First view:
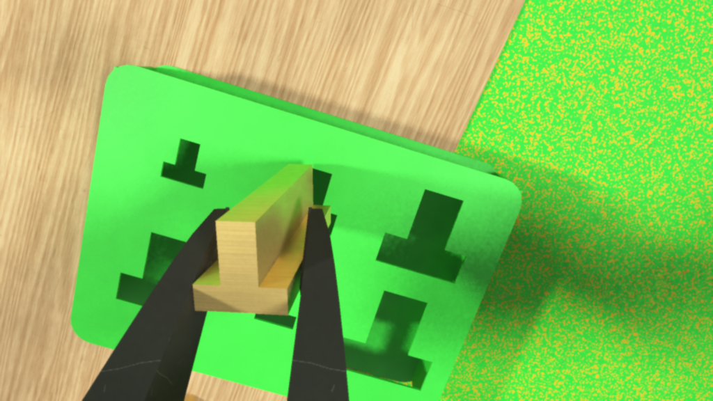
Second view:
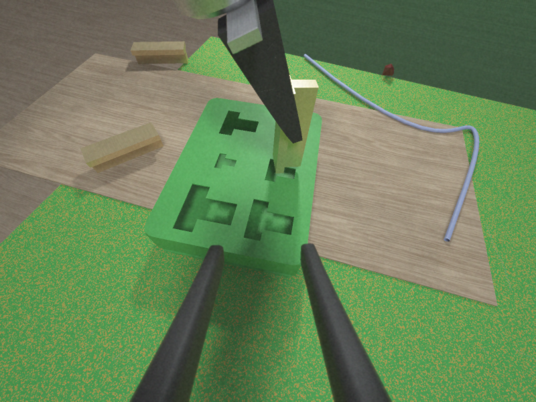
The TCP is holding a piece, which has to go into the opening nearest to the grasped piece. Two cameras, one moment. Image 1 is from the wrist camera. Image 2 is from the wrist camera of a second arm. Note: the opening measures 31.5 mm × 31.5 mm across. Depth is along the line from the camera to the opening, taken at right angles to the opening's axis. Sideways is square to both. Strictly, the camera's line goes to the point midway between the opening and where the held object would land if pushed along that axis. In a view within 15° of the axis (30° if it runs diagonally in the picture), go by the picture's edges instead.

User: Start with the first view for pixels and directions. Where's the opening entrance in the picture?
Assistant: (309, 198)
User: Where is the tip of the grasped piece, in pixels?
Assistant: (301, 193)
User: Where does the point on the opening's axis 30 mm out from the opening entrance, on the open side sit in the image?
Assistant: (301, 218)
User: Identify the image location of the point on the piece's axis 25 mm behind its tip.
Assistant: (289, 207)
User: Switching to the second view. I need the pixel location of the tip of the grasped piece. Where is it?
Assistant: (286, 163)
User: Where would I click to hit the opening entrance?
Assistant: (281, 171)
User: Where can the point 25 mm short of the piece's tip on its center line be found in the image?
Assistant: (289, 145)
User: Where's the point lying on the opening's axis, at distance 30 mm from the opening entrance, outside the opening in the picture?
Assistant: (283, 153)
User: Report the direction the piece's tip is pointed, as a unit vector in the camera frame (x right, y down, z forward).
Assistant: [-0.05, 0.58, 0.82]
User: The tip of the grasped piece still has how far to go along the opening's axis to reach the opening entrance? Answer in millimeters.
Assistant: 10.3 mm
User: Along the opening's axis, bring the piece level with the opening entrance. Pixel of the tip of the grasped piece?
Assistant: (286, 169)
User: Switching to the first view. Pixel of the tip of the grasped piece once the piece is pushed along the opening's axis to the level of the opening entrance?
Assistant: (303, 187)
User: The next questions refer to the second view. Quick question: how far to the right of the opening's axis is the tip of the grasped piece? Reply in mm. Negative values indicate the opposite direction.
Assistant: +5.0
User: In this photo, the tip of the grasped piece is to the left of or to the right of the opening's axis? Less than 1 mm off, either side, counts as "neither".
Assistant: Right
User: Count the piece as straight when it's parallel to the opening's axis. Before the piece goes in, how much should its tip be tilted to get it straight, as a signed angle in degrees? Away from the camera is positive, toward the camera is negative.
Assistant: +4°
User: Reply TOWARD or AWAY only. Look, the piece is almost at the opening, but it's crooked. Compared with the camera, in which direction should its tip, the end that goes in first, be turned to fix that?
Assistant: AWAY
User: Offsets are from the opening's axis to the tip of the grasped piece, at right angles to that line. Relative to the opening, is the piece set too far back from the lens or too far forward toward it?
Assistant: Too far back from the lens, 4.0 mm.
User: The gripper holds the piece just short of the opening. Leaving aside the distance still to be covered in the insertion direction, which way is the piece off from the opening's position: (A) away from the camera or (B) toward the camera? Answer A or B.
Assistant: A
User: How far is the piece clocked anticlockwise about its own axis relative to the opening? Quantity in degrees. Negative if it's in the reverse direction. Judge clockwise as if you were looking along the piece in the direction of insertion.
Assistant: +17
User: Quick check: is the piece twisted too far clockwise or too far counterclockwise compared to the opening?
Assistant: counterclockwise
